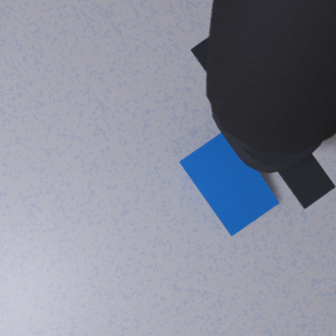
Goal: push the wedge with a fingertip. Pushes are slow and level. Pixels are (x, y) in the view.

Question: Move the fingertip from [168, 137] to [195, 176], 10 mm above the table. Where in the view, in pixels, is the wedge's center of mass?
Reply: [223, 173]

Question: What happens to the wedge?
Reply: It slides, and turns counterclockwise by about 30° (seen from above).
